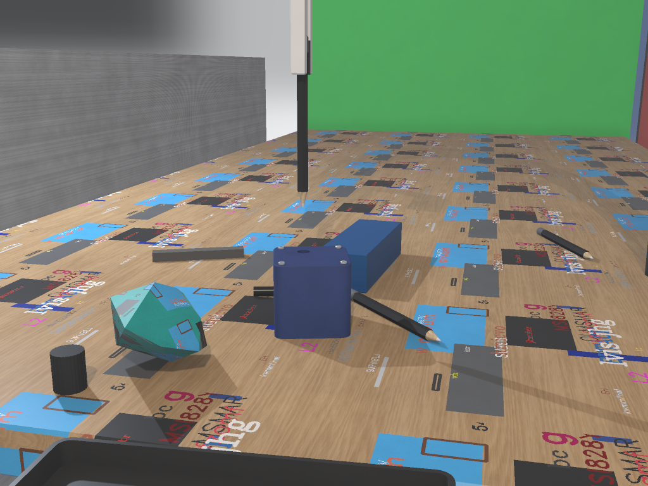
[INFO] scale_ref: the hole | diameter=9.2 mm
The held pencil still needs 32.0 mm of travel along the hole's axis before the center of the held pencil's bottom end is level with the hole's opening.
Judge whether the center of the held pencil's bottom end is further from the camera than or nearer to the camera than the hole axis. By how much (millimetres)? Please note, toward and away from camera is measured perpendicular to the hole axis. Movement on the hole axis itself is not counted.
Can't tell exactly from this view: probably between 9 mm nearer and 3 mm further. A closer look or another angle would help.

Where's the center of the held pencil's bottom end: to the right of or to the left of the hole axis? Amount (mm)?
0 mm
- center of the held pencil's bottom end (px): (302, 207)
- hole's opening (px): (303, 251)
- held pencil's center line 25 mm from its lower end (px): (302, 171)
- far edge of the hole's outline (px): (303, 249)
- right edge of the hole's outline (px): (310, 251)
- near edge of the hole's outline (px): (303, 253)
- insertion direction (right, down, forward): [0.00, 0.97, 0.24]
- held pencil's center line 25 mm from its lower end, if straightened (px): (302, 171)
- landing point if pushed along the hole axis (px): (303, 251)
